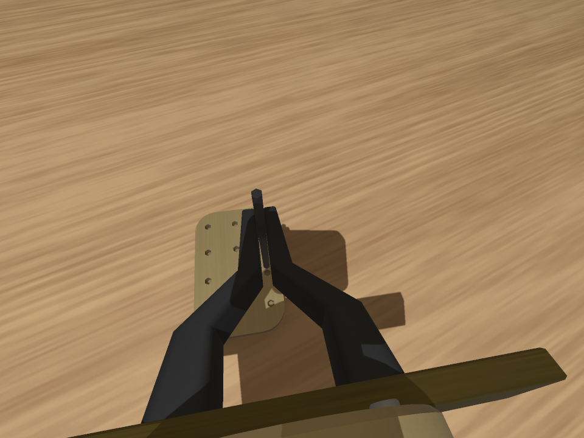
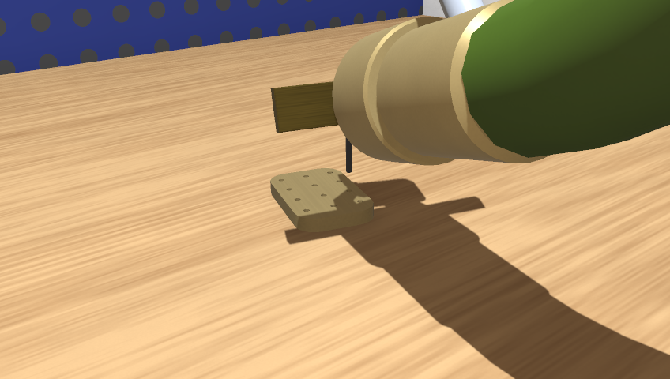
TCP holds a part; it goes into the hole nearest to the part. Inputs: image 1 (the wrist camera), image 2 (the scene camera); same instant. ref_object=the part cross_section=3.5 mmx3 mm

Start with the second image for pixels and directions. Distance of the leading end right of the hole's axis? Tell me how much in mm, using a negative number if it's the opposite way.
0.1
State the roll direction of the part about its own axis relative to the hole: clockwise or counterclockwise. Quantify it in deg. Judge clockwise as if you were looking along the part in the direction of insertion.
Can't tell exactly from this view: probably between 15° clockwise and 23° counterclockwise. A closer look or another angle would help.
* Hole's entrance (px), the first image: (267, 272)
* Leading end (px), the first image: (266, 265)
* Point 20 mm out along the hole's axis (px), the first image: (265, 260)
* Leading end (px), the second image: (349, 172)
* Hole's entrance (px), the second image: (349, 190)
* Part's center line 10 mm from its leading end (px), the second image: (348, 155)
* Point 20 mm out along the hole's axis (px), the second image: (348, 158)
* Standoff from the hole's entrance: 11.7 mm
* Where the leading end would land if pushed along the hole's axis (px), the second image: (349, 190)
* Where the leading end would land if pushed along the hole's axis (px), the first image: (267, 272)
